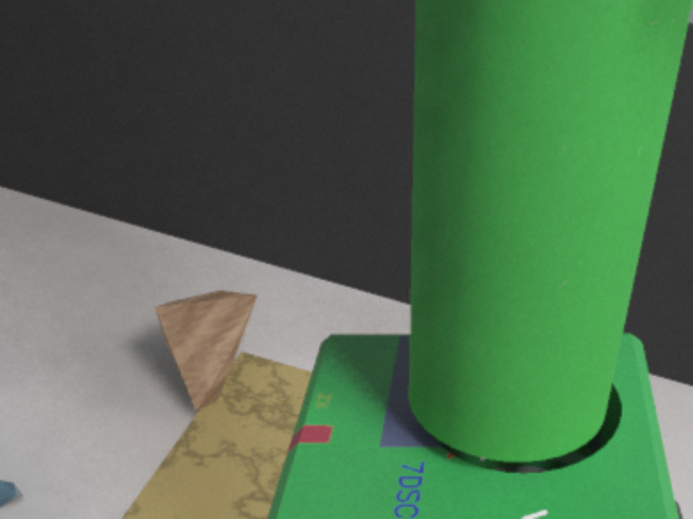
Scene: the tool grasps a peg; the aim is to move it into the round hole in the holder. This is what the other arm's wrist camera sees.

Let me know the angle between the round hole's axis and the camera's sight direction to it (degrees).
50°
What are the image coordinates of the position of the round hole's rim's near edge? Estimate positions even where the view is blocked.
(522, 473)
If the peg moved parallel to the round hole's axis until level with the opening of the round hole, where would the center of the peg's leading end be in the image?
(507, 407)
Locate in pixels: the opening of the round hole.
(521, 403)
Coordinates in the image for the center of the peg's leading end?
(507, 395)
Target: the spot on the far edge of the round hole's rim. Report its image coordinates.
(521, 345)
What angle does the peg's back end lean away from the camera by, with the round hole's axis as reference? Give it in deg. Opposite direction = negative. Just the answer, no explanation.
2
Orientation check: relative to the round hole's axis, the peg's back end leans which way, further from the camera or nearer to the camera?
Further
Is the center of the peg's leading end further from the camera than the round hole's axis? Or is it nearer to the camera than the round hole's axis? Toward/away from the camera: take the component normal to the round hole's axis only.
Nearer
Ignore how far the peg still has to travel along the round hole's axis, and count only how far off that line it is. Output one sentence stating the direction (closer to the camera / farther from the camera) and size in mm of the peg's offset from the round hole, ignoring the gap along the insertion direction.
The peg is 0.8 mm closer to the camera.
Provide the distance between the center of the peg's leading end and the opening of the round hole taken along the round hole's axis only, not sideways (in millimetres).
2.2 mm
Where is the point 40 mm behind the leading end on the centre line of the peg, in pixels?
(539, 114)
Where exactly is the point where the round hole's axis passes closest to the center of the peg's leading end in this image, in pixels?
(522, 392)
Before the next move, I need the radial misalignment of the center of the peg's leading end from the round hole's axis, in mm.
2.2 mm
